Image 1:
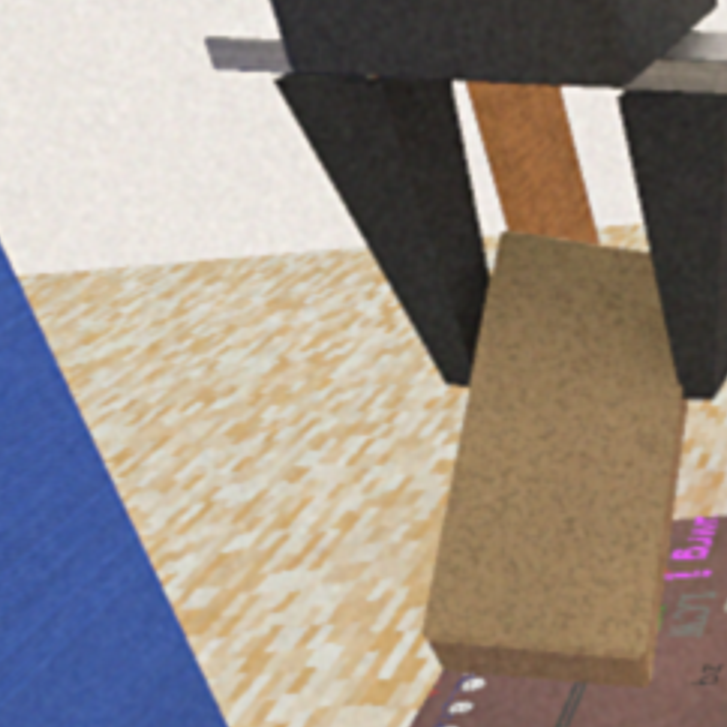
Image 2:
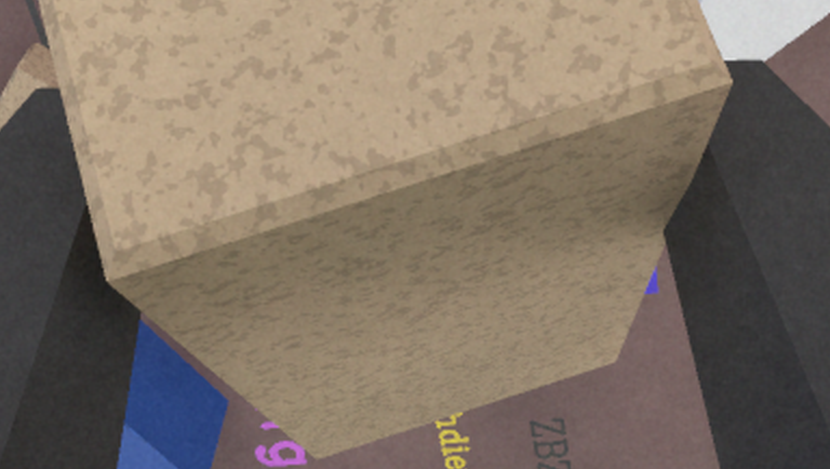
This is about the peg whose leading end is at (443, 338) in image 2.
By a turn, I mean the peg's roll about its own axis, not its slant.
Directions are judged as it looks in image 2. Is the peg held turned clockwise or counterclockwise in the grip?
Counterclockwise
